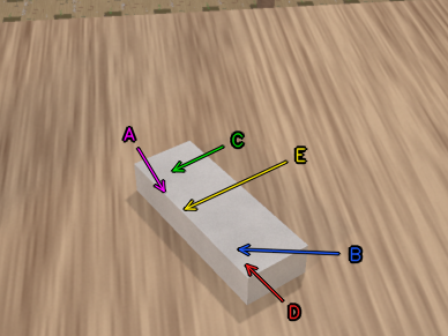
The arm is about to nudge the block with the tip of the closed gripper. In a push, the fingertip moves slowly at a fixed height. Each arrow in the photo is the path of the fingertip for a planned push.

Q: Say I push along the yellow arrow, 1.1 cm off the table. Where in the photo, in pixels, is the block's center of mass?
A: (216, 215)

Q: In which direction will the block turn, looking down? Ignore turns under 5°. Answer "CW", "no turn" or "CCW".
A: CCW
